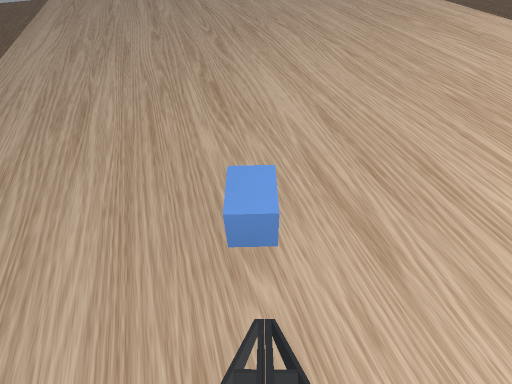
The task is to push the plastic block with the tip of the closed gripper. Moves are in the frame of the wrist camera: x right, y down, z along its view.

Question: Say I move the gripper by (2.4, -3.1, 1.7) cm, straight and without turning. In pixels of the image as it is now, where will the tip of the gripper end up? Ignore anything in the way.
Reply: (317, 239)

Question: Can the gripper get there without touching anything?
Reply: Yes
